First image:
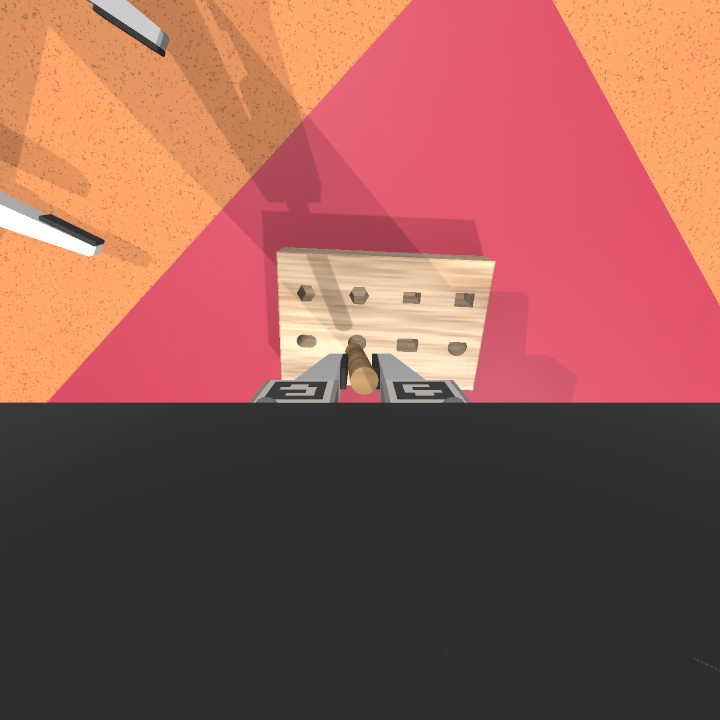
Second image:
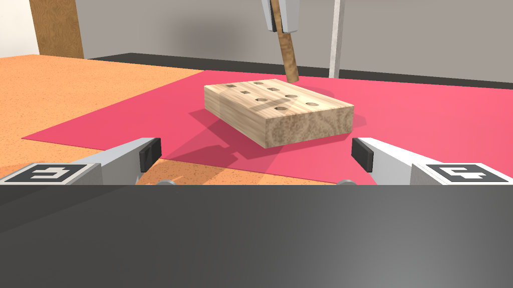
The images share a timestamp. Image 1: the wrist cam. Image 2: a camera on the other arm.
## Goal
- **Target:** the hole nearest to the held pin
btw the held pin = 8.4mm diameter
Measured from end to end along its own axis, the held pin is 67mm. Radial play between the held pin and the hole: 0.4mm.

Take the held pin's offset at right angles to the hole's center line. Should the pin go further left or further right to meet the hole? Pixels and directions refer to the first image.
right
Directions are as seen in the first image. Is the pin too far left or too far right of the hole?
left
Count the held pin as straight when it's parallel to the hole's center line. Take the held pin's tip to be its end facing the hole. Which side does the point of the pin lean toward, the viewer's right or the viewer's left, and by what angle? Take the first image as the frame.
The viewer's left, 3°
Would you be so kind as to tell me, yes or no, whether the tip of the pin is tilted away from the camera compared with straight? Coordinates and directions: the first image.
Yes
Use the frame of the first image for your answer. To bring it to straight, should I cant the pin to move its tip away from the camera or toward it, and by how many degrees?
Tip toward the camera, 14°
